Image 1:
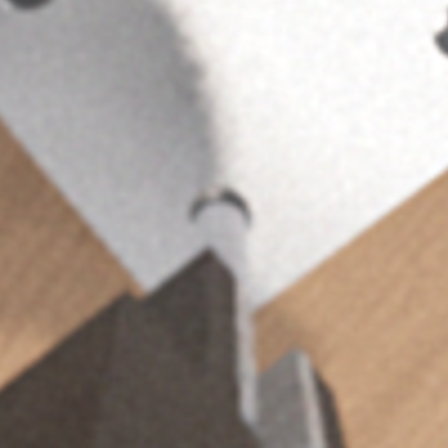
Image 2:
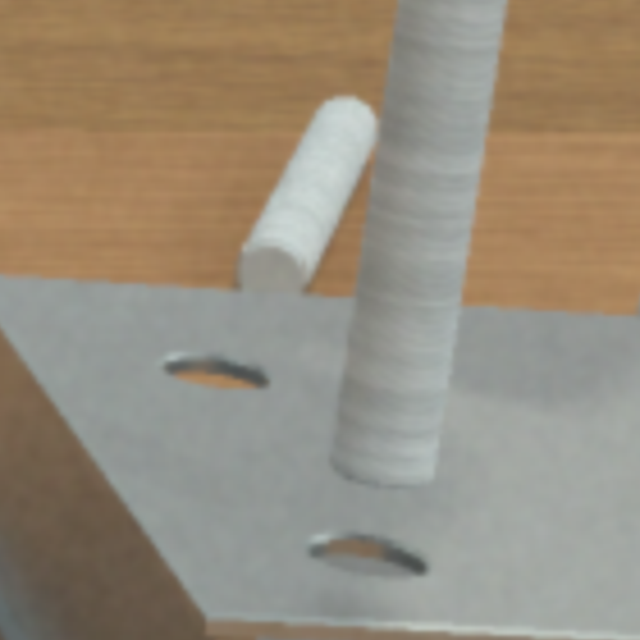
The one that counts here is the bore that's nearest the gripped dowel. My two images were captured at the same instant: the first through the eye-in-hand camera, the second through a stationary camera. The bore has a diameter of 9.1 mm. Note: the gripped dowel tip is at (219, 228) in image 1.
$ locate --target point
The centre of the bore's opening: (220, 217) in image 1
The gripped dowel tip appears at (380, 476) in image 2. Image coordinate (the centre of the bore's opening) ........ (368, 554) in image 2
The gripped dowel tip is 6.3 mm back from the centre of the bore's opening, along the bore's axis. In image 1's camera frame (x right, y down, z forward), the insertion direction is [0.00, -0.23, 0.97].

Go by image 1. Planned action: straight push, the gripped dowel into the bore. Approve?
Yes. It's lined up and straight, so guide it straight in.
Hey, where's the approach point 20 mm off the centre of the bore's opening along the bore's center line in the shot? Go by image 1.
(220, 255)
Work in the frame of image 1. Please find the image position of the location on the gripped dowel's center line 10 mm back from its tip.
(219, 247)
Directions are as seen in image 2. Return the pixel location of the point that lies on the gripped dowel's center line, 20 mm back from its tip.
(418, 221)
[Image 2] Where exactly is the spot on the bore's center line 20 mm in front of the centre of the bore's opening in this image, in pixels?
(407, 302)
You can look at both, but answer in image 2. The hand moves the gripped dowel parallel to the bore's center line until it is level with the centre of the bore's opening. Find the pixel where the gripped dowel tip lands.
(368, 554)
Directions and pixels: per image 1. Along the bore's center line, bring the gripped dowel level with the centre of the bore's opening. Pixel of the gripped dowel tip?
(219, 217)
